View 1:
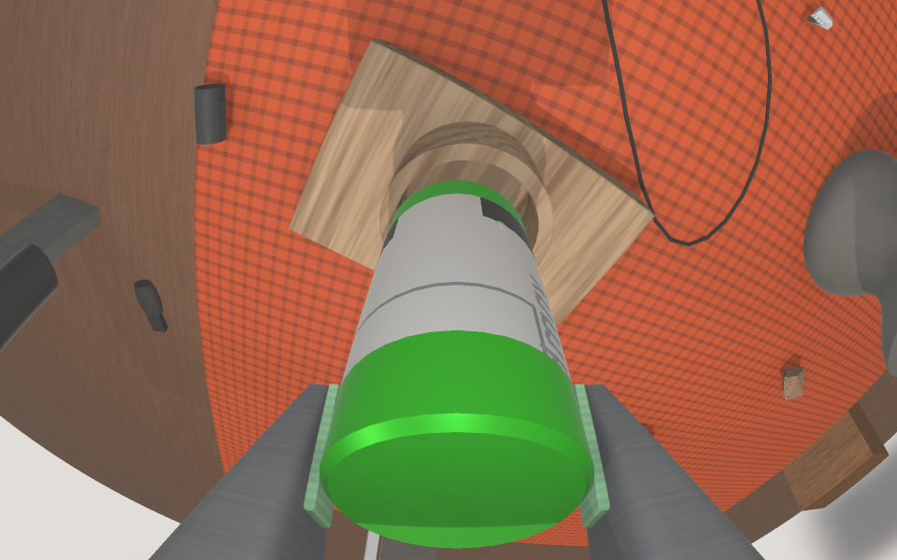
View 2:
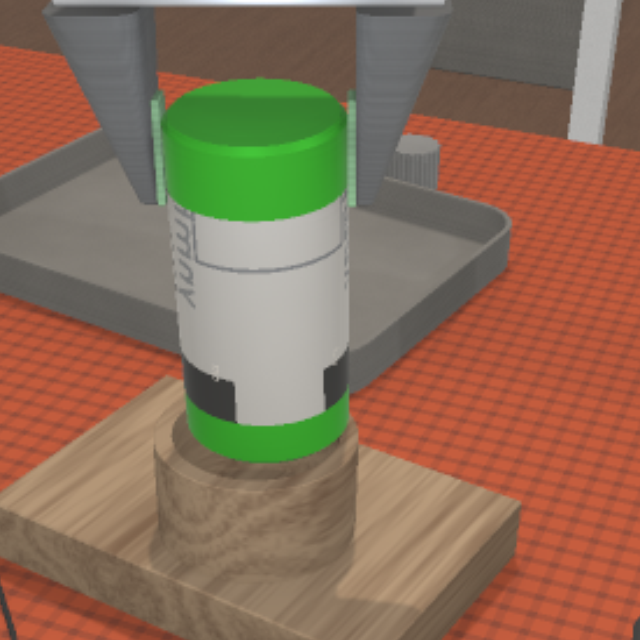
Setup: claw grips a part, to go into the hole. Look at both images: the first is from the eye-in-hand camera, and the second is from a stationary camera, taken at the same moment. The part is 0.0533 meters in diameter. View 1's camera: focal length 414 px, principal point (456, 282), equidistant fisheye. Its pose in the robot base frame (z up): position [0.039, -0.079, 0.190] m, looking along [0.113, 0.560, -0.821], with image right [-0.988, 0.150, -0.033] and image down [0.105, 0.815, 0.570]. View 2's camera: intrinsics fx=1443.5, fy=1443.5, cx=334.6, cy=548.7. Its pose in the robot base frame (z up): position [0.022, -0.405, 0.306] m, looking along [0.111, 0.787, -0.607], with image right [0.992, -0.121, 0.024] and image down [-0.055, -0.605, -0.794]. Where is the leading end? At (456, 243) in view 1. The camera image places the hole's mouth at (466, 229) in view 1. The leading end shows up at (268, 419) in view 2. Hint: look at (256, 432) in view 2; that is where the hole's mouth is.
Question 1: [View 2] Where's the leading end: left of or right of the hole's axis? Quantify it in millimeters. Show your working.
Leading end at (268, 419), hole at (256, 432)
Gap along the axis ≈ 1.3 mm
Pushed straight in, it lands at (268, 423)
Its miss has a component of 12.5 px right
Scale that way ≈ 3.05 px/mm
Offset = 12.5 / 3.05 = 4.1 mm
So: Right, 4.1 mm

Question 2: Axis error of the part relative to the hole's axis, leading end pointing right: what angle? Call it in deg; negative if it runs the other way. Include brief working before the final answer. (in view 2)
Leading end at (268, 419)
50 mm back along its center line: (262, 284)
If it were straight, that would be at (268, 282)
The difference has a component of 5.8 px left
At about 3.25 px/mm, that's 5.8 / 3.25 = 1.8 mm
Its tail end leans asin(1.8 / 50) = 2° that way, so its leading end points right
So: +2

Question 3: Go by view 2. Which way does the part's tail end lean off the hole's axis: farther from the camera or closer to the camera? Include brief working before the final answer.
If it were straight, the part would be seen about 58° from end-on
It's seen about 56° from end-on
Its tail end leans 58 - 56 = 2° closer to the camera, so its leading end points farther from the camera
So: Closer

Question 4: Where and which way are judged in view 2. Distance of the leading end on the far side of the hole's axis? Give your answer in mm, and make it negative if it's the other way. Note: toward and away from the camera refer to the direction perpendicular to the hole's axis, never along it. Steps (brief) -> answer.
View 2: leading end at (268, 419), hole at (256, 432)
View 1: leading end at (456, 243), hole at (466, 229)
Let g be the gap along the axis, d the offset away from view 2's camera, and s the offset to the right in view 2
s ≈ 4.1 mm
In view 2 it looks 4.1 mm out along the axis: 0.84 g + 0.54 d = 4.1
In view 1 it looks 5.8 mm out along the axis: 0.46 g + 0.89 d + 0.08 s = 5.8
Solving: g = 1.4 mm, d = 5.4 mm
So: +5.4
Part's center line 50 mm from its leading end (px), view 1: (456, 325)
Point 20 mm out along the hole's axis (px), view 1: (465, 256)
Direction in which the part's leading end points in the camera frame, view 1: [0.00, -0.54, 0.84]
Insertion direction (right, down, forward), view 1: [0.03, -0.57, 0.82]
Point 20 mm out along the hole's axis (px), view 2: (255, 379)
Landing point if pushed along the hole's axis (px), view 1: (456, 242)

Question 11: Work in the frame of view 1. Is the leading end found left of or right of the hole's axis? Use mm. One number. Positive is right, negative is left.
-3.5

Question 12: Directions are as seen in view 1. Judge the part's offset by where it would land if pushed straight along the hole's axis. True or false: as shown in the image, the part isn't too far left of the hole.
False
